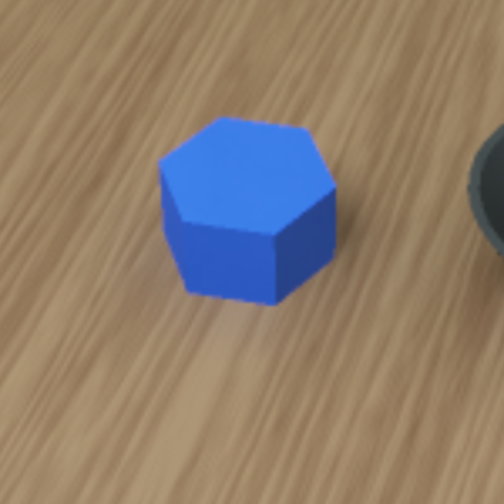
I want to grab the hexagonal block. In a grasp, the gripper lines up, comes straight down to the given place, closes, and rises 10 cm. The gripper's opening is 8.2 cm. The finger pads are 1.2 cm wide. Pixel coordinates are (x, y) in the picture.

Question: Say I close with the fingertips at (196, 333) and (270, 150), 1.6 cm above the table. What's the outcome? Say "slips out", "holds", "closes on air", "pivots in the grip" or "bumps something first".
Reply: holds
